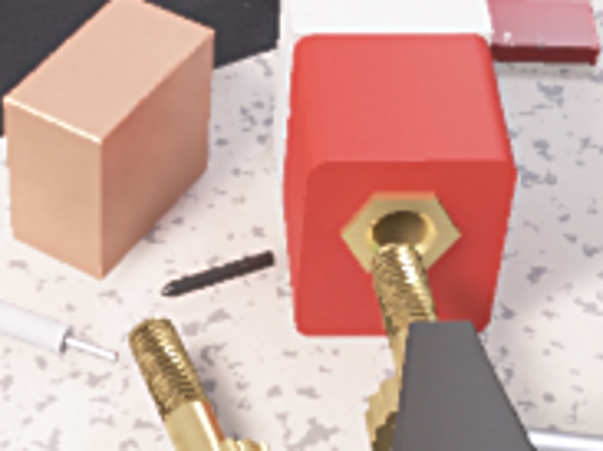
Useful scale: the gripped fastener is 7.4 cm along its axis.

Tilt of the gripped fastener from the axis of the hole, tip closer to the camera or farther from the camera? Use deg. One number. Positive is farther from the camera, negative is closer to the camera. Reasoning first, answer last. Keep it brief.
If it were straight, the gripped fastener would be seen about 46° from end-on
It's seen about 43° from end-on
Its back end leans 46 - 43 = 3° closer to the camera, so its tip points farther from the camera
Answer: 3
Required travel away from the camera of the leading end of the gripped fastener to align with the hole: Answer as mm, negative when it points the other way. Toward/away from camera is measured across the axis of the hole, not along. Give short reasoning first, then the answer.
Tip at (395, 260), hole at (400, 235)
Gap along the axis ≈ 10.9 mm
Pushed straight in, it lands at (391, 235)
Its miss has a component of 1.5 px closer to the camera
Scale that way ≈ 2.29 px/mm
Offset = 1.5 / 2.29 = 0.7 mm
Answer: 0.7
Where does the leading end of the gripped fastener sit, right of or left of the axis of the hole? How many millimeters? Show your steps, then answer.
Tip at (395, 260), hole at (400, 235)
Gap along the axis ≈ 10.9 mm
Pushed straight in, it lands at (391, 235)
Its miss has a component of 8.7 px left
Scale that way ≈ 3.29 px/mm
Offset = 8.7 / 3.29 = 2.6 mm
Answer: 2.6 mm left
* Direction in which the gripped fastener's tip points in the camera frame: [-0.08, -0.65, 0.76]
